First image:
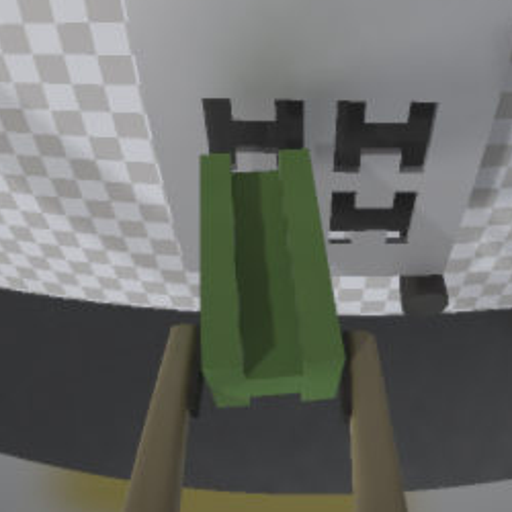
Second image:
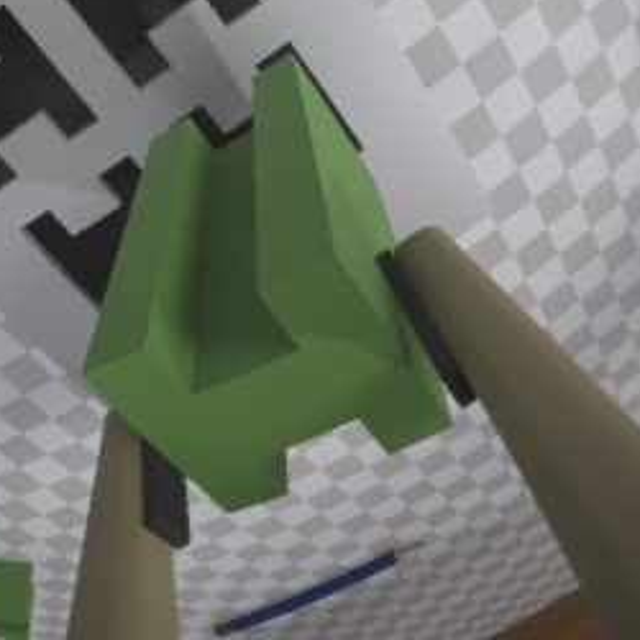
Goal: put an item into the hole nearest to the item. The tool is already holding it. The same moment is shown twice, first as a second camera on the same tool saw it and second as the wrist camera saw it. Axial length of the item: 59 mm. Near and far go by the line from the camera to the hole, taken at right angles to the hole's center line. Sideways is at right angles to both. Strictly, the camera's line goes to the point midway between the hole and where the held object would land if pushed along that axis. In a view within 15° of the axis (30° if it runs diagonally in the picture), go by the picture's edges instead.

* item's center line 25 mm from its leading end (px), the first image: [262, 260]

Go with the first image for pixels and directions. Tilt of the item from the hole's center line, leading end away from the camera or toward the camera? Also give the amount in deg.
3° toward

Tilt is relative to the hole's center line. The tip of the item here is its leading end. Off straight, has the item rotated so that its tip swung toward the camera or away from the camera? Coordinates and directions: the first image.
Toward the camera
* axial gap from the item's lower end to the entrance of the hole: 15.7 mm

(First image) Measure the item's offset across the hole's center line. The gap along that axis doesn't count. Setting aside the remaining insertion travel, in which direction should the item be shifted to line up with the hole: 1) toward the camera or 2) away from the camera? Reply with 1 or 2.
1

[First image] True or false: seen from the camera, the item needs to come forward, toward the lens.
True
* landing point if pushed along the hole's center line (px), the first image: [260, 147]

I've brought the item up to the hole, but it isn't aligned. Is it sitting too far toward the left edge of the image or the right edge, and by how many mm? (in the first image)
The right edge, 2.0 mm

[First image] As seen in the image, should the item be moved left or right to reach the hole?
Left
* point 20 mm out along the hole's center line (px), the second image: [289, 184]

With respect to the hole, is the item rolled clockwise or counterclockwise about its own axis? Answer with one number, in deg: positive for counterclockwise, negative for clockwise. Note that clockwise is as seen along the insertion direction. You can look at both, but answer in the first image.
-1
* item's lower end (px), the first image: [256, 185]
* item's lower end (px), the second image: [265, 161]
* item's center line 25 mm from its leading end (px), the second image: [269, 236]
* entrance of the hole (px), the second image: [269, 139]
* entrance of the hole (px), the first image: [254, 137]
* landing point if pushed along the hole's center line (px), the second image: [251, 127]
